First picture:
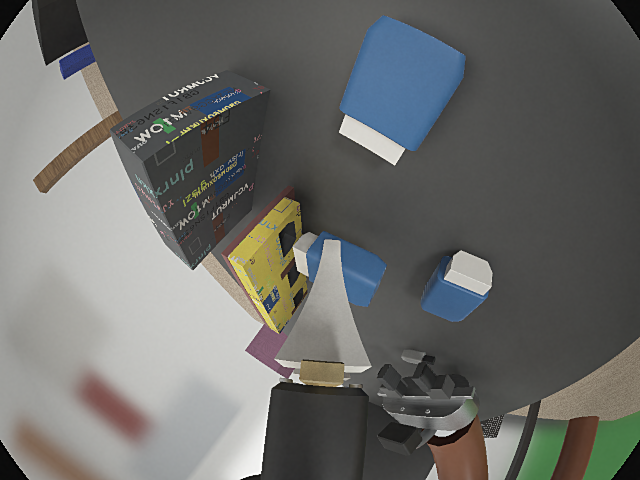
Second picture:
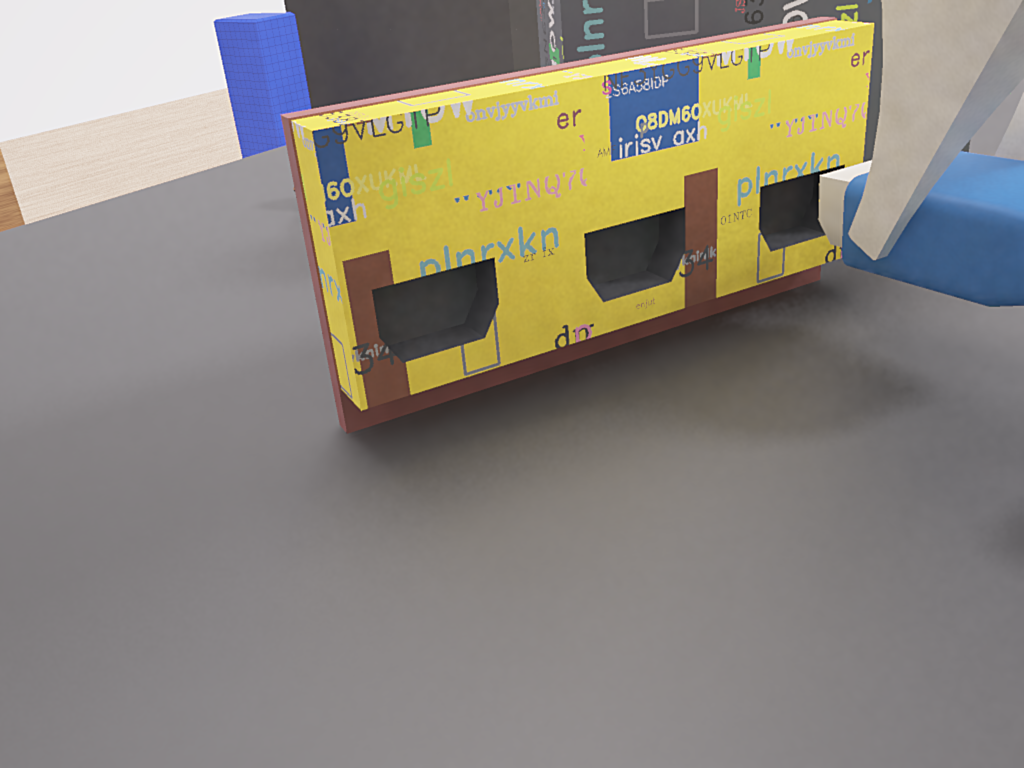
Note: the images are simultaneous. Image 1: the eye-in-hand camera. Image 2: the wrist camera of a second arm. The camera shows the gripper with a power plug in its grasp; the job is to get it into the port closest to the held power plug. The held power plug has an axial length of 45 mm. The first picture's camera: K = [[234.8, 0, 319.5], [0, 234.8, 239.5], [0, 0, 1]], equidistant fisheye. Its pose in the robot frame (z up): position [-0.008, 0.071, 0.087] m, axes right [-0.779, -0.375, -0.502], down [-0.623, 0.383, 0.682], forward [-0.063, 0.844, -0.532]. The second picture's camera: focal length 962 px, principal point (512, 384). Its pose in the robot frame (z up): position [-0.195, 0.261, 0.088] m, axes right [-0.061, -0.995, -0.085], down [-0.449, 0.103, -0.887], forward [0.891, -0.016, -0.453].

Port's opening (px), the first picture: (288, 238)
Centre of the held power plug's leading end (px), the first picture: (302, 250)
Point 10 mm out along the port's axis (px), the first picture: (302, 245)
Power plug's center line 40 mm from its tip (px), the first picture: (368, 283)
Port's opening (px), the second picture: (801, 209)
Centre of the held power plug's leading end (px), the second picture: (860, 199)
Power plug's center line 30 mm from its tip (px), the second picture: (996, 228)
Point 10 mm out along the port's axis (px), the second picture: (837, 220)
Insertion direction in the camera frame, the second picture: [-0.48, -0.36, 0.80]
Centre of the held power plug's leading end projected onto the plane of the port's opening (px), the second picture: (812, 186)
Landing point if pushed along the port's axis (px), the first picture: (283, 240)

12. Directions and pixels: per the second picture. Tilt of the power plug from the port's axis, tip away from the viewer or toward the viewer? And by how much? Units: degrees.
Toward, 0.9 deg

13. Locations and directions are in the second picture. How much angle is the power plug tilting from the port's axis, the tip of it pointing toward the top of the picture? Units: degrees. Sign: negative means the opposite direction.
-2.4

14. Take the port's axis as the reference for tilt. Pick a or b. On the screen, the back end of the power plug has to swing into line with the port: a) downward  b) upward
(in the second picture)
a

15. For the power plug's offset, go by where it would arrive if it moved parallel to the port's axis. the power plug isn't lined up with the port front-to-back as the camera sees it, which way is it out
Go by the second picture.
back, away from the camera

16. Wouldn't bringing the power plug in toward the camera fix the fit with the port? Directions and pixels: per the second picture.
Yes

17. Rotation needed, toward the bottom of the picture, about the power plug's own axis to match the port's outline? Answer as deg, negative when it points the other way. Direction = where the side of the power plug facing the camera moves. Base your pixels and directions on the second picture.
-0.5
